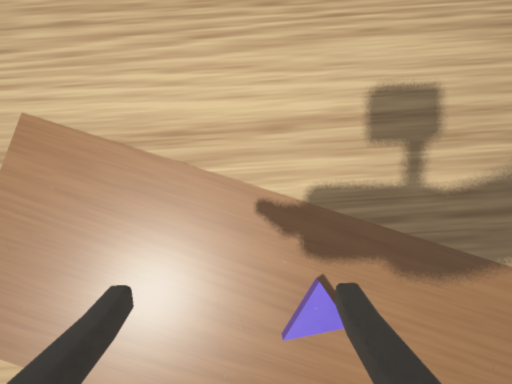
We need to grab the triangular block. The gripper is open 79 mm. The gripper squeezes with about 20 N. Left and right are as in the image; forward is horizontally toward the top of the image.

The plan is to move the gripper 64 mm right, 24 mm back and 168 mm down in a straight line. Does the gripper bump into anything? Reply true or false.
true
